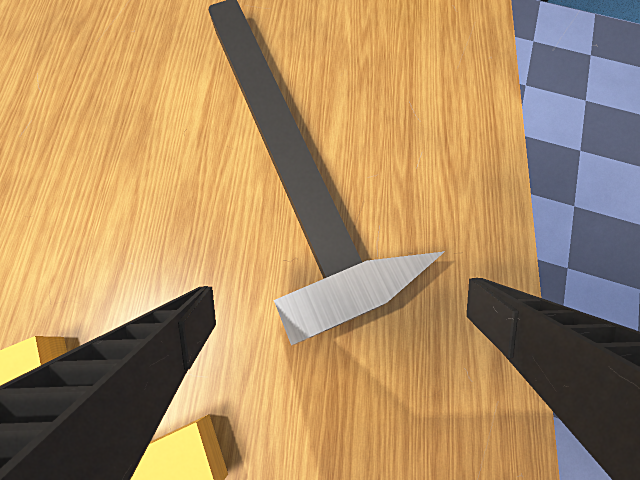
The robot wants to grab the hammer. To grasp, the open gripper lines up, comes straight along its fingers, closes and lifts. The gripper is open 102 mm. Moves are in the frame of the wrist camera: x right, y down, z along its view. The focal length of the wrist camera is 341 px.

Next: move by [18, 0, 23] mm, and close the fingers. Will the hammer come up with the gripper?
No

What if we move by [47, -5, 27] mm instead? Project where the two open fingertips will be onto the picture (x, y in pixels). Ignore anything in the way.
[330, 285] and [541, 278]

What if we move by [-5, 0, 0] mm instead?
[202, 305] and [455, 297]

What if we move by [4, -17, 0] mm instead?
[224, 262] and [476, 255]

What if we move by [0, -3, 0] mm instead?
[214, 298] and [467, 290]
